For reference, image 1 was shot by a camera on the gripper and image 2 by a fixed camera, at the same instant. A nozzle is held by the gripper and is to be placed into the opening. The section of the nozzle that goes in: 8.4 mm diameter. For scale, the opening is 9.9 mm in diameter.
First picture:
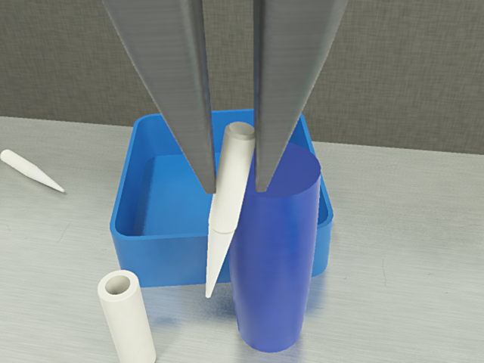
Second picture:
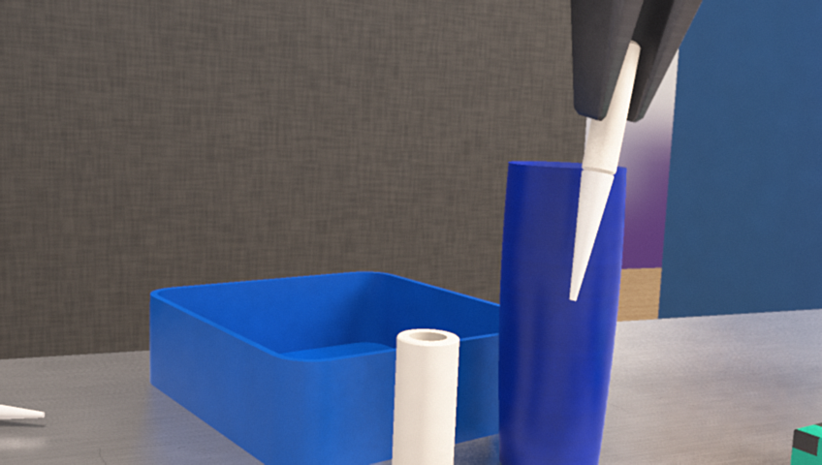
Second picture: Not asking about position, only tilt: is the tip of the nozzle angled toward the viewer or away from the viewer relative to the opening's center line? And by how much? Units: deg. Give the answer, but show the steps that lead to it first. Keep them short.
If it were straight, the nozzle would be seen about 79° from end-on
It's seen about 88° from end-on
Its back end leans 88 - 79 = 9° away from the viewer, so its tip points toward the viewer
Answer: 9 degrees toward

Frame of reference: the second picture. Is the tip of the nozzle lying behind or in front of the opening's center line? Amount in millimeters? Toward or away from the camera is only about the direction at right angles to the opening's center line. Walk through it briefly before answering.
The second picture: tip at (572, 300), opening at (428, 336)
The first picture: tip at (208, 295), opening at (117, 284)
Let g be the gap along the axis, d the offset away from the second picture's camera, and s the offset to the right in the second picture
s ≈ 36.5 mm
In the second picture it looks 11.3 mm out along the axis: 0.97 g + 0.24 d - 0.02 s = 11.3
In the first picture it looks 28.4 mm across the axis (right is positive): 0.89 d + 0.45 s = 28.4
Solving: g = 9.1 mm, d = 13.5 mm
Answer: 13.5 mm behind
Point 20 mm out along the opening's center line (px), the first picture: (107, 248)
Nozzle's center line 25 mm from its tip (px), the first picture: (218, 245)
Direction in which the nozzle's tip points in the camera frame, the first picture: [-0.17, 0.79, 0.59]
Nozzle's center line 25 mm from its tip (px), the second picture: (591, 206)
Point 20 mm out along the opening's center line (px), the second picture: (431, 258)
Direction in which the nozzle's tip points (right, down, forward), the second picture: [-0.20, 0.98, 0.00]
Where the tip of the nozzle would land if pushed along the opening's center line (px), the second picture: (570, 333)
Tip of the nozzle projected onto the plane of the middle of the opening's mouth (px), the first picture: (209, 311)

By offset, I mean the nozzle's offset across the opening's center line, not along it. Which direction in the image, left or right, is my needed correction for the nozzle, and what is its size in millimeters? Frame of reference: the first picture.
Left, 31.3 mm

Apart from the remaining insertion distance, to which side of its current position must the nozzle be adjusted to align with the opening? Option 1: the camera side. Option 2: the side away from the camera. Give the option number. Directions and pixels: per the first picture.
2

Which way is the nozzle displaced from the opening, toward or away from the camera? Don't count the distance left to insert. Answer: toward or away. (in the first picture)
toward
